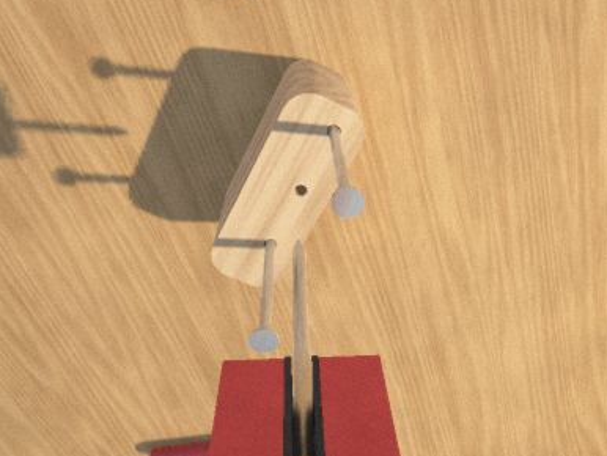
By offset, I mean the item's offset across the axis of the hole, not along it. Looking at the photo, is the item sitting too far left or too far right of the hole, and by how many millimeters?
Too far left, 0.9 mm
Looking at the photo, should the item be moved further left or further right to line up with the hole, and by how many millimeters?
Further right, 0.9 mm
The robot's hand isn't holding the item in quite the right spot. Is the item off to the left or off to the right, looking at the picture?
It's off to the left.
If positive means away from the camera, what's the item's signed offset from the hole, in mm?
+1.3 mm
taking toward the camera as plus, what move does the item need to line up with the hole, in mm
+1.3 mm
